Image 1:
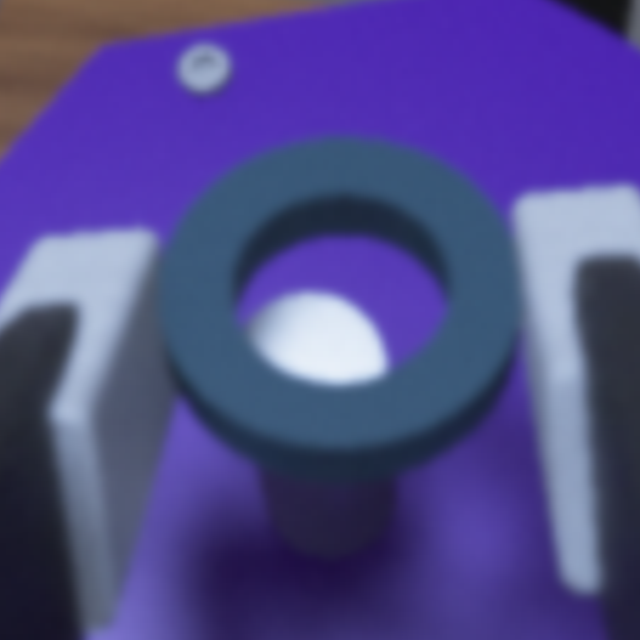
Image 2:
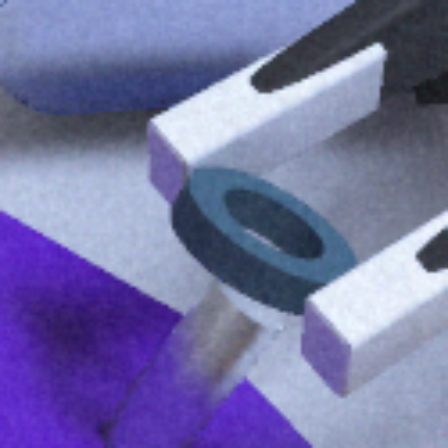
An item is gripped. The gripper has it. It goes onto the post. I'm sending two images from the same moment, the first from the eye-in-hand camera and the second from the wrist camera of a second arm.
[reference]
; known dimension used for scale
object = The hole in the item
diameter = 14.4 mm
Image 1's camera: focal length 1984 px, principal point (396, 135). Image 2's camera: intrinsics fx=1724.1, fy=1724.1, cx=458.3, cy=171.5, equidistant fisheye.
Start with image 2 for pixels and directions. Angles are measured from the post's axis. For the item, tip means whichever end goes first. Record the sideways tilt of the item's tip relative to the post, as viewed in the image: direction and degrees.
Right, 6°

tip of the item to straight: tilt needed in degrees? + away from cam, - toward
-5°

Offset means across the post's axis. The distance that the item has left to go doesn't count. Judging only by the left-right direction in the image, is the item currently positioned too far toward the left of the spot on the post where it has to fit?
Yes

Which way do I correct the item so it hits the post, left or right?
right

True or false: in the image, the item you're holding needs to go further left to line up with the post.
False

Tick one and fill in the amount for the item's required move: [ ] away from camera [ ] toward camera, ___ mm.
Toward camera, 0.7 mm

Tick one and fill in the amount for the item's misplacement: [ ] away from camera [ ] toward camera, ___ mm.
Away from camera, 0.7 mm

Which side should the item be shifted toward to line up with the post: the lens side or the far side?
the lens side
